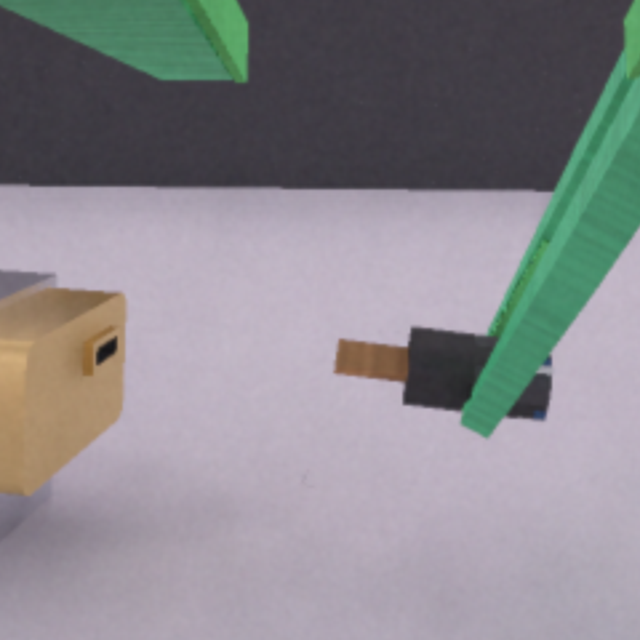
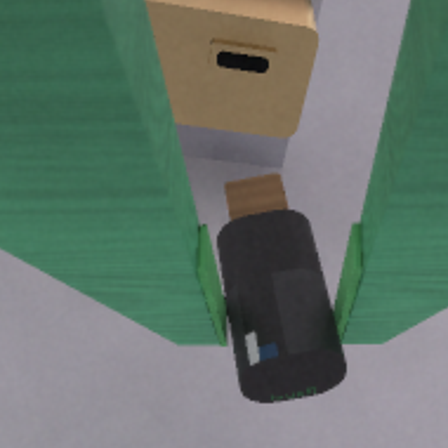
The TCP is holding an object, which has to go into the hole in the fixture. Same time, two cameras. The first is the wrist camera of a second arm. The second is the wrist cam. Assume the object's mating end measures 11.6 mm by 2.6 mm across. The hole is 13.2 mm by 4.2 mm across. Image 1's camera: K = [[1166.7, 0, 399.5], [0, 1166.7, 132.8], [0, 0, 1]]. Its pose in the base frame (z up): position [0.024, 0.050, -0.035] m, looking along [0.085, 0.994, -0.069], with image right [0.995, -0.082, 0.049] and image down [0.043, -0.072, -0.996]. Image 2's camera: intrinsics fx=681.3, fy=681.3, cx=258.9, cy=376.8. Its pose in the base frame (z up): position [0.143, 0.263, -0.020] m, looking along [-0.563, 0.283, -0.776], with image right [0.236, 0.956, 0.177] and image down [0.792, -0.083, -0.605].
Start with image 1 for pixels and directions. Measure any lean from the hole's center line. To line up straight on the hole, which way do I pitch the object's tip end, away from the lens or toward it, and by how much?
Away from the lens, 8°

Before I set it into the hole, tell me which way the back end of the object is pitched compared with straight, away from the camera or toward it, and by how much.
Away from the camera by 8°

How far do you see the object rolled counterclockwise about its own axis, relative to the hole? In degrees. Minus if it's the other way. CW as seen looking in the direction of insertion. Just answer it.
17

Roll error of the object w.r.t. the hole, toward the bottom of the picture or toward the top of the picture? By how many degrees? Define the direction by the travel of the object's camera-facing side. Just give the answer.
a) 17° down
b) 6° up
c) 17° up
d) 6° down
a

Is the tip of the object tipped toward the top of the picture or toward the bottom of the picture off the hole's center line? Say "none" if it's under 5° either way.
none

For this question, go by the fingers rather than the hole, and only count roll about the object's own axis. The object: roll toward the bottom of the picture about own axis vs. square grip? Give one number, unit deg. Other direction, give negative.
4

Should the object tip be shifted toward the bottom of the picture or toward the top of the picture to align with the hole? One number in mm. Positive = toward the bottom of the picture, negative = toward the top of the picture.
3

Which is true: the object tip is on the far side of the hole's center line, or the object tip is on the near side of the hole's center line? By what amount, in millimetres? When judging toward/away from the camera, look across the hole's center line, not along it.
Near side, 1 mm
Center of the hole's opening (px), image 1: [106, 350]
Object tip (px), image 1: [336, 355]
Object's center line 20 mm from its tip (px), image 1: [425, 367]
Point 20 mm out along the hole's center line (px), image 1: [192, 357]
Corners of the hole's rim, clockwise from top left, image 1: [96, 348], [117, 334], [117, 352], [95, 367]
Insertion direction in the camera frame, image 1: [-0.99, -0.06, 0.11]
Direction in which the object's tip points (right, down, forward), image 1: [-0.99, -0.13, -0.02]
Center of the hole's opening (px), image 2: [242, 62]
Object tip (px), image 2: [252, 181]
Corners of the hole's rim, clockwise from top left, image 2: [217, 50], [270, 58], [267, 74], [215, 66]
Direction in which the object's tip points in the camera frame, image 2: [-0.15, -0.84, 0.52]
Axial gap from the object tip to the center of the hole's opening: 53 mm
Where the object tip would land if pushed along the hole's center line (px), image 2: [245, 50]
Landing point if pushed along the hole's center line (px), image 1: [107, 337]
